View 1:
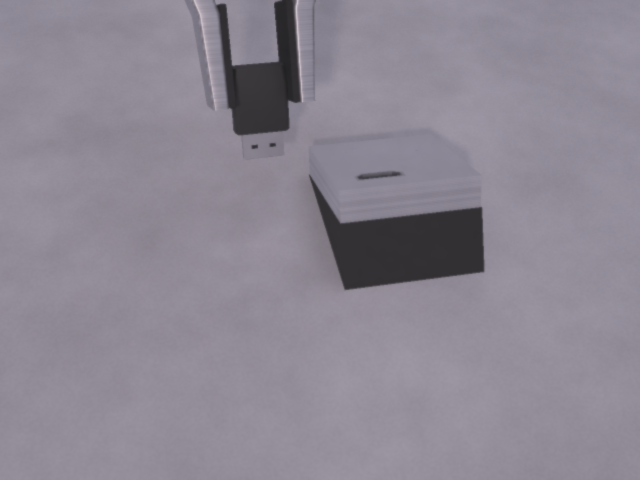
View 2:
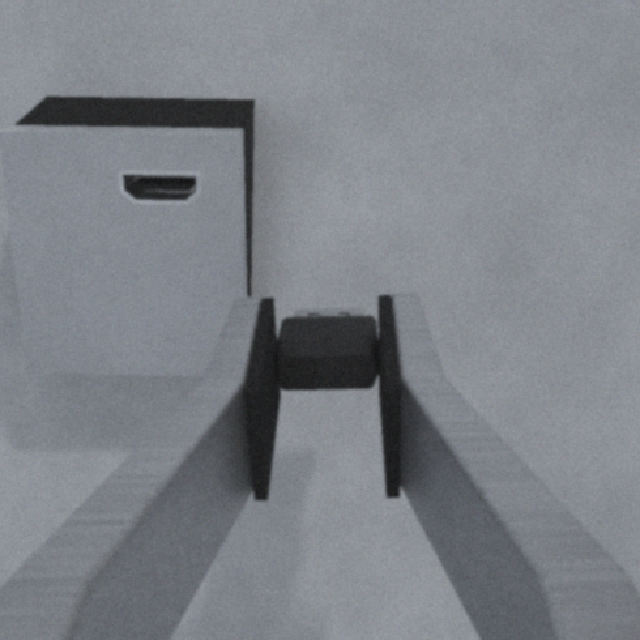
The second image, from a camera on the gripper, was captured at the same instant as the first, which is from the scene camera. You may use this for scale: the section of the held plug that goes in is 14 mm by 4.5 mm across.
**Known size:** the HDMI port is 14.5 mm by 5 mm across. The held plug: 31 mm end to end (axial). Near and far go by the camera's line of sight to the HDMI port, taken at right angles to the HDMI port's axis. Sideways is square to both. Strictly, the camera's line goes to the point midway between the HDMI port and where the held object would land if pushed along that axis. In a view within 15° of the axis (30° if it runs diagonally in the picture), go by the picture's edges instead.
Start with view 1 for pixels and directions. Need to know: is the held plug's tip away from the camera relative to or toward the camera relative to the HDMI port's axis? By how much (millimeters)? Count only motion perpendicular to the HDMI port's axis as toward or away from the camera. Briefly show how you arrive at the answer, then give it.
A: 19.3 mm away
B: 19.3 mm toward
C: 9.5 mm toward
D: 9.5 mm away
View 1: tip at x=263, y=156, HDMI port at x=379, y=175
View 2: tip at x=329, y=318, HDMI port at x=160, y=187
Let g be the gap along the axis, d the offset away from view 1's camera, and s the offset to the right in view 1
s ≈ -38.4 mm
In view 1 it looks 7.4 mm out along the axis: 0.95 g + 0.32 d + 0.02 s = 7.4
In view 2 it looks -8.6 mm out along the axis: 0.26 g + 0.74 d + 0.61 s = -8.6
Solving: g = 2.1 mm, d = 19.3 mm
So: A
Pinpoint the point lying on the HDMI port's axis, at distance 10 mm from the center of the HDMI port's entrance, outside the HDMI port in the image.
x=378, y=145
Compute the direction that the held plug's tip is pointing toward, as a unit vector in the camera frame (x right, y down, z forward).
[0.04, 0.92, 0.40]
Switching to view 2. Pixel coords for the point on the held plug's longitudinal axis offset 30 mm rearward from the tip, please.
x=326, y=370
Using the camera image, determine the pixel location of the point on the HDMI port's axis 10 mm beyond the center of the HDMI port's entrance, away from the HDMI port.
x=149, y=196
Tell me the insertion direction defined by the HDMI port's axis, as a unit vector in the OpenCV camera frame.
[0.00, -0.35, 0.94]
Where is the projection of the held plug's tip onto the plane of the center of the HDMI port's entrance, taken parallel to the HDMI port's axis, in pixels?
x=330, y=314
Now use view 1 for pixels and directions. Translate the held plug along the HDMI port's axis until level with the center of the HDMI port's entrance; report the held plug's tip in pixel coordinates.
x=263, y=162
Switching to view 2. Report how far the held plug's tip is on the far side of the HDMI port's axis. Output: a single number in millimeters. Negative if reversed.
10.3
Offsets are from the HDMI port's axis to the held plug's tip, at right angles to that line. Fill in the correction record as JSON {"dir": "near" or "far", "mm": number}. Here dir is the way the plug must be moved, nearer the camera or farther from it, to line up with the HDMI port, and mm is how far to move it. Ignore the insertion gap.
{"dir": "near", "mm": 10.3}
